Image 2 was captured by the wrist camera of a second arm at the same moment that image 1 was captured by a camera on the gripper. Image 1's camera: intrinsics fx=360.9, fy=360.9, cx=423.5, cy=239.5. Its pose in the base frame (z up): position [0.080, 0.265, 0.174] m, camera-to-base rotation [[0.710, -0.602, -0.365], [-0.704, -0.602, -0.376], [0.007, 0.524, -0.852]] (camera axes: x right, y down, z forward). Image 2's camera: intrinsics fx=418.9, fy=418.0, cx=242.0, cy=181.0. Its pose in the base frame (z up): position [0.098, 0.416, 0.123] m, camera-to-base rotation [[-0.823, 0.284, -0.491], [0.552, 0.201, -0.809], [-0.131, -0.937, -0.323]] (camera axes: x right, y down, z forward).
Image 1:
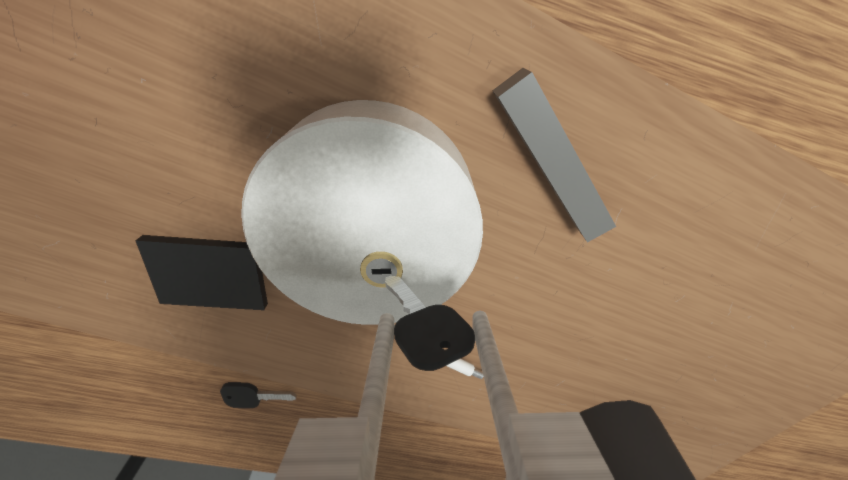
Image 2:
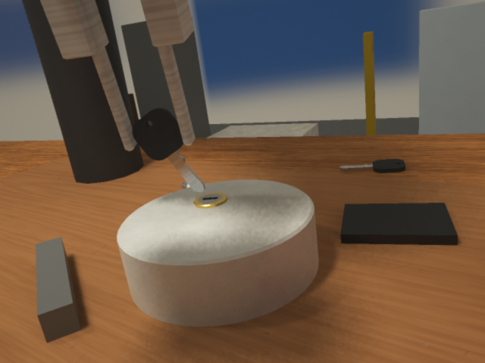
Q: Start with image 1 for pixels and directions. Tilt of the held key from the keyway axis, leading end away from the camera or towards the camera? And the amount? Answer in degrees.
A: 8 deg away
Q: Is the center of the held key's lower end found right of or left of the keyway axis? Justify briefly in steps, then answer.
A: Leading end at (388, 278), keyway at (381, 271)
Gap along the axis ≈ 5.3 mm
Pushed straight in, it lands at (389, 272)
Its miss has a component of 7.7 px right
Scale that way ≈ 2.12 px/mm
Offset = 7.7 / 2.12 = 3.6 mm
Answer: Right
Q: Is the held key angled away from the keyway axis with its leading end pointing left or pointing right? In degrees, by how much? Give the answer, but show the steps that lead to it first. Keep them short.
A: Leading end at (388, 278)
50 mm back along its center line: (446, 350)
If it were straight, that would be at (376, 368)
The difference has a component of 66.8 px right
At about 2.84 px/mm, that's 66.8 / 2.84 = 23.5 mm
Its rear end leans asin(23.5 / 50) = 28° that way, so its leading end points left
Answer: 28 deg left
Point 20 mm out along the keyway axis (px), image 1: (377, 299)
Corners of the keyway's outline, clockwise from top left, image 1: (371, 269), (390, 268), (391, 273), (372, 274)
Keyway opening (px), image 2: (210, 198)
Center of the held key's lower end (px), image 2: (203, 190)
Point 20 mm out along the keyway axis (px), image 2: (204, 166)
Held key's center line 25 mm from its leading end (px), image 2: (176, 157)
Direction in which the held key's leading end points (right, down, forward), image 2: [0.59, 0.78, 0.21]
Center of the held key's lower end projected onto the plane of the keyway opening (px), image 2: (204, 198)
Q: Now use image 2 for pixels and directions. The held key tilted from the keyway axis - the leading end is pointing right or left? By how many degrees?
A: 28 deg right
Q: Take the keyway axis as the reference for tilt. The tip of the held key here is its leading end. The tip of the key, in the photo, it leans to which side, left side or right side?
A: right
